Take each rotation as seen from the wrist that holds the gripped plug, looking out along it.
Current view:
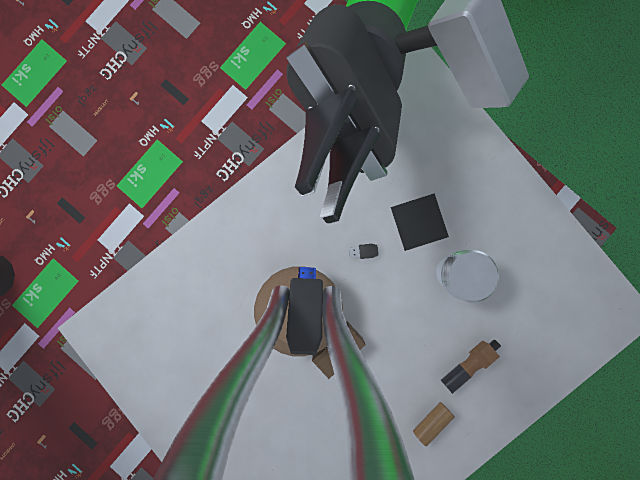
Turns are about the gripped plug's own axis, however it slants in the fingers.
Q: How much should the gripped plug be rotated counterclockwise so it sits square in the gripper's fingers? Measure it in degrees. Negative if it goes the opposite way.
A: 4
